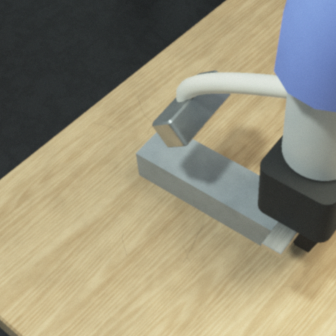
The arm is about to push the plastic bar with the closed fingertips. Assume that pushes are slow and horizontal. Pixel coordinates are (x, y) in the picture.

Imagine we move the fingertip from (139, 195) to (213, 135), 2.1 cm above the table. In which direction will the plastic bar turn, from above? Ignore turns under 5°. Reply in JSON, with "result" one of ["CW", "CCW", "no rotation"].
{"result": "CW"}
